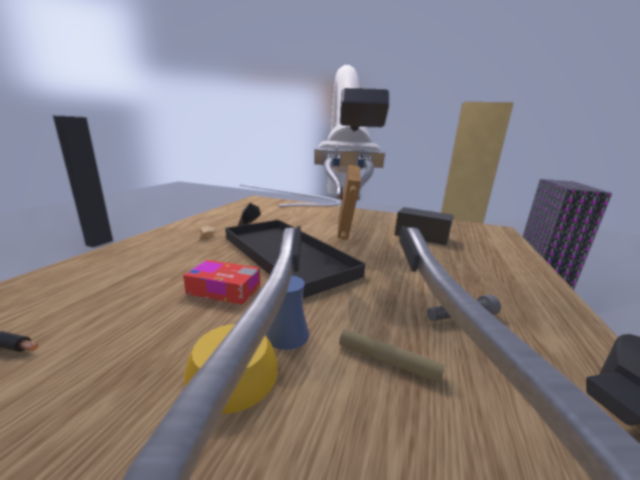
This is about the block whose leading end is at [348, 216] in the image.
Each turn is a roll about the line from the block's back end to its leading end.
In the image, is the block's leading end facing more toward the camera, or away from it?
Toward
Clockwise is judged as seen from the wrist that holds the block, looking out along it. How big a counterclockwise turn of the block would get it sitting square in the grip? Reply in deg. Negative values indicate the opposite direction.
-6.1
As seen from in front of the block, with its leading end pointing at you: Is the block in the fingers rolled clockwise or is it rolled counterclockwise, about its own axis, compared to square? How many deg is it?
Clockwise, 6.1°
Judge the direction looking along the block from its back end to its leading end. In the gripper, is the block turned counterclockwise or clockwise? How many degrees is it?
Counterclockwise, 6.1°
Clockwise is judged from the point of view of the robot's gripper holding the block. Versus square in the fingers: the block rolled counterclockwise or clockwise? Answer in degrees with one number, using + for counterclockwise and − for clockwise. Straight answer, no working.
6.1
